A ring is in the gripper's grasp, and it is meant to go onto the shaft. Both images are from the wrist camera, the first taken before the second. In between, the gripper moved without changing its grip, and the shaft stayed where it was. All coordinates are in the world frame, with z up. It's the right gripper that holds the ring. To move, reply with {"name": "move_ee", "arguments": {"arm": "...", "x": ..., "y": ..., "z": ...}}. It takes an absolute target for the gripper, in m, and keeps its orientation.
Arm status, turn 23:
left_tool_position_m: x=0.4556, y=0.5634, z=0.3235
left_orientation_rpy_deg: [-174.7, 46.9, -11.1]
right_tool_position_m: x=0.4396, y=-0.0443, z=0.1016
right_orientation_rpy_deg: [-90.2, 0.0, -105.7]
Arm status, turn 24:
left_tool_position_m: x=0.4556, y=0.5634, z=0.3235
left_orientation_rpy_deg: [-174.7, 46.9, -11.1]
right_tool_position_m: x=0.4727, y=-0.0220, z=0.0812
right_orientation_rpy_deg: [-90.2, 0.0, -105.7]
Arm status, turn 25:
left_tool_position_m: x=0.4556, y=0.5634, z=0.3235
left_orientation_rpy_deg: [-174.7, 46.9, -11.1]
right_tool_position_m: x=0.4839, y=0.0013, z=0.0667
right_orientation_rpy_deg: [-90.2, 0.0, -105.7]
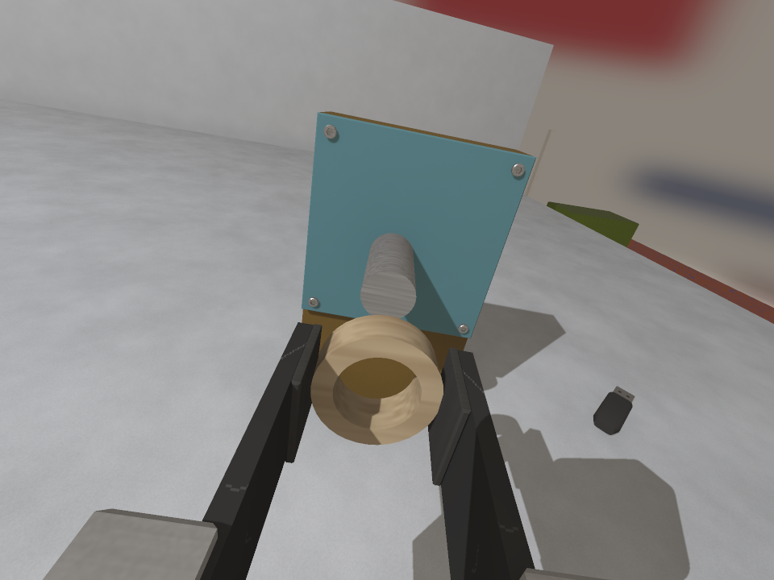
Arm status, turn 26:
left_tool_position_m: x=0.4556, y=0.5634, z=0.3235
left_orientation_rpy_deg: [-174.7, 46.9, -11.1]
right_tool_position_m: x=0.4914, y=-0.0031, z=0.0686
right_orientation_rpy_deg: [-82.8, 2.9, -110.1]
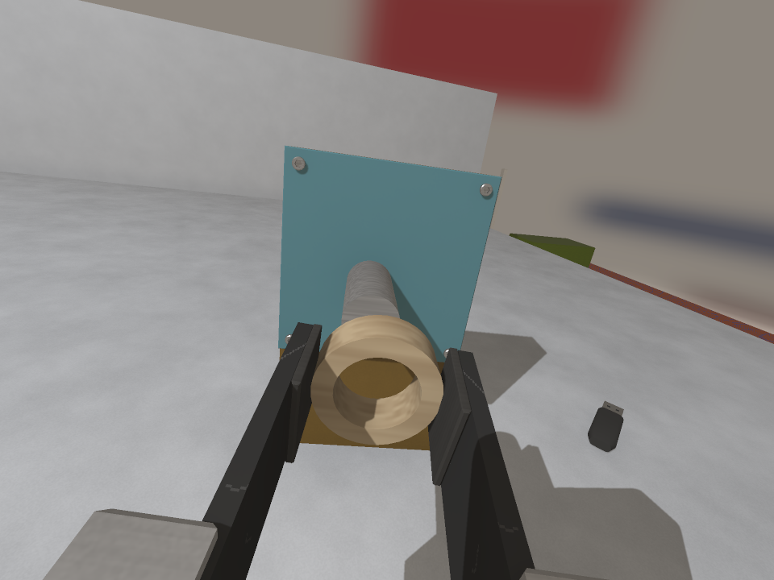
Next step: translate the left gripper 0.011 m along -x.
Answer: {"name": "move_ee", "arguments": {"arm": "left", "x": 0.4446, "y": 0.5634, "z": 0.3235}}
